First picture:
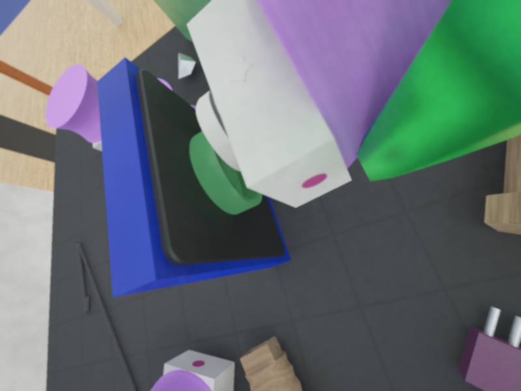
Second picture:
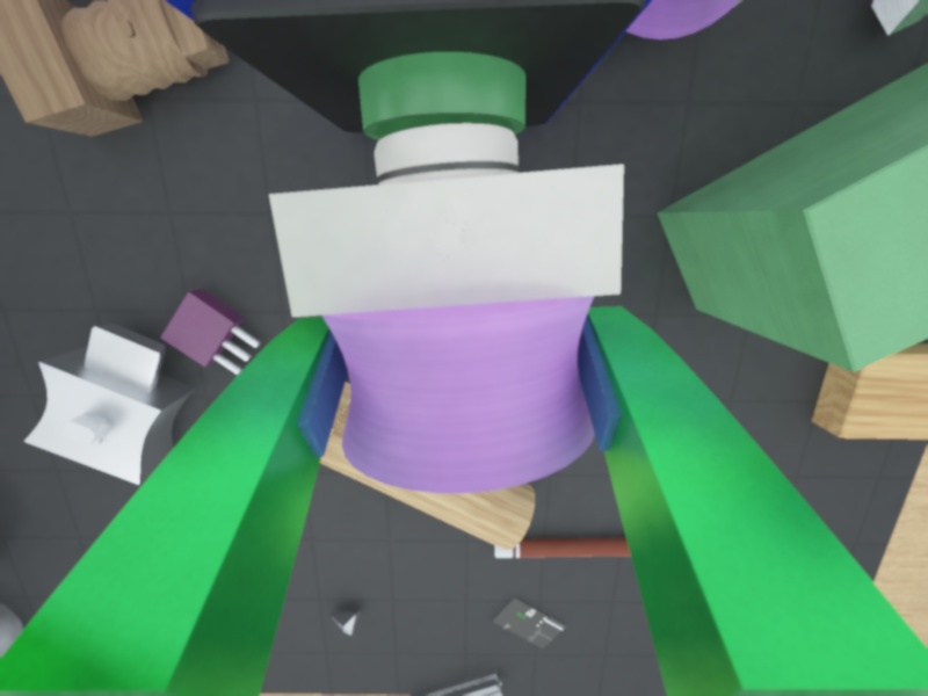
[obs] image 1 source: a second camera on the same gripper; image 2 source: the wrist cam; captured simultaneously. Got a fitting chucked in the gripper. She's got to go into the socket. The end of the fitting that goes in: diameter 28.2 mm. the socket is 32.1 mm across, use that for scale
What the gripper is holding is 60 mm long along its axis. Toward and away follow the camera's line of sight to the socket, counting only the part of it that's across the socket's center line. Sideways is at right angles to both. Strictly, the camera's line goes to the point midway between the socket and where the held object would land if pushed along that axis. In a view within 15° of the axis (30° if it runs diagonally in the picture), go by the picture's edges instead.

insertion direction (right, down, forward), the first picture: [-0.86, 0.40, 0.31]
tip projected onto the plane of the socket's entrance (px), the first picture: (212, 144)
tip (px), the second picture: (445, 141)
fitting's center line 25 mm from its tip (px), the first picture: (286, 94)
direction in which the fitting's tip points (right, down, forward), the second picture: [-0.08, -0.96, -0.27]
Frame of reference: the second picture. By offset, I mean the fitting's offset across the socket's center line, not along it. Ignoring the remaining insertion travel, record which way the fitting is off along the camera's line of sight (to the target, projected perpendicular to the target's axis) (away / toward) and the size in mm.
Toward, 19.0 mm
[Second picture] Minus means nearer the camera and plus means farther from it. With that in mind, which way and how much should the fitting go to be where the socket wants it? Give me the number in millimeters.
+19.0 mm
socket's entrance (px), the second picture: (444, 131)
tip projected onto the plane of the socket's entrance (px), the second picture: (444, 112)
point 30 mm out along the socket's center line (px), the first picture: (304, 128)
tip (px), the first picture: (224, 137)
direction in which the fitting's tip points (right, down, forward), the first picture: [-0.83, 0.45, 0.33]
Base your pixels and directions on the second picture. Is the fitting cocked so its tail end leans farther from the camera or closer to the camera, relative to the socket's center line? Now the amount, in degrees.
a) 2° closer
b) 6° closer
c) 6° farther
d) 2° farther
a
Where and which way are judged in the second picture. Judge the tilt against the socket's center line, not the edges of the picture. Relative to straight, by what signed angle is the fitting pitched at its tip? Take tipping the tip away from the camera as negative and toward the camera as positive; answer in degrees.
-2°
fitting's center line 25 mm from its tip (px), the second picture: (455, 269)
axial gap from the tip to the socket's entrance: 5.2 mm
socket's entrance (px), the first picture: (239, 163)
